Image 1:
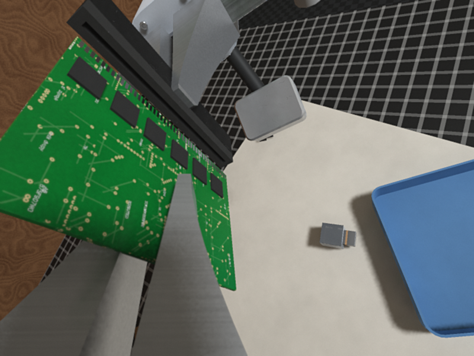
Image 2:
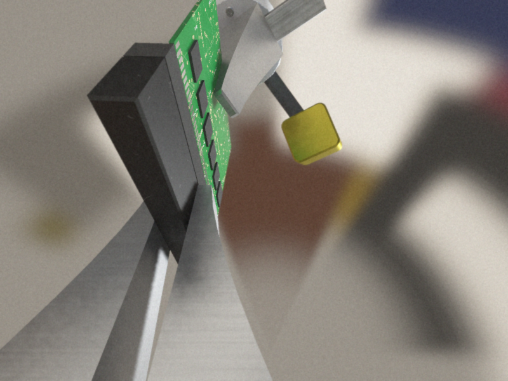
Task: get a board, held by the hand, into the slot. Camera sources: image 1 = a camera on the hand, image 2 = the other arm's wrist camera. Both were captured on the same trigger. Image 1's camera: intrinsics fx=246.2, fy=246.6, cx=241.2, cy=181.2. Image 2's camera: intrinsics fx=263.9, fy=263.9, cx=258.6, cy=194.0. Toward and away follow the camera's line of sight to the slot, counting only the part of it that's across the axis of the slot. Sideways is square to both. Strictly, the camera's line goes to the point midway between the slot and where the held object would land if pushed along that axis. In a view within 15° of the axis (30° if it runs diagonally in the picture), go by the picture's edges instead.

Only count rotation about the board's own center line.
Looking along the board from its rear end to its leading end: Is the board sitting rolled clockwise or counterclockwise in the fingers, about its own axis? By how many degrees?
Counterclockwise, 31°
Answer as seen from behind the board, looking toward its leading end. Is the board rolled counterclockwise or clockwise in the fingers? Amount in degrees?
Counterclockwise, 31°
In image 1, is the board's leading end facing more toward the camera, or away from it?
Away
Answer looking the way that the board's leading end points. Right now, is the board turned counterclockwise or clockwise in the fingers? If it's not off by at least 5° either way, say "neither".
Counterclockwise
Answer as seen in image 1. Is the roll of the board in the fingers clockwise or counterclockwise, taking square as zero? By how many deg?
Counterclockwise, 31°
